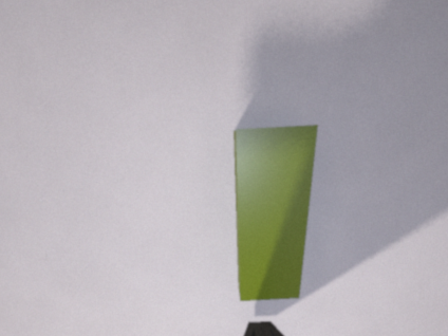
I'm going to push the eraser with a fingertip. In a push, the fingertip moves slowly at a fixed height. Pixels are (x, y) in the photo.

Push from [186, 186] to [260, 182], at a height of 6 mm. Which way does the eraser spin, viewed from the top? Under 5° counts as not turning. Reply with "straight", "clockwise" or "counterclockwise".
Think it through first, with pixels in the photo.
In the photo, it goes mostly right.
The center of mass is at [269, 222].
The push's line passes above the center of mass.
Pushing right, above the center of mass, turns it clockwise.
Answer: clockwise
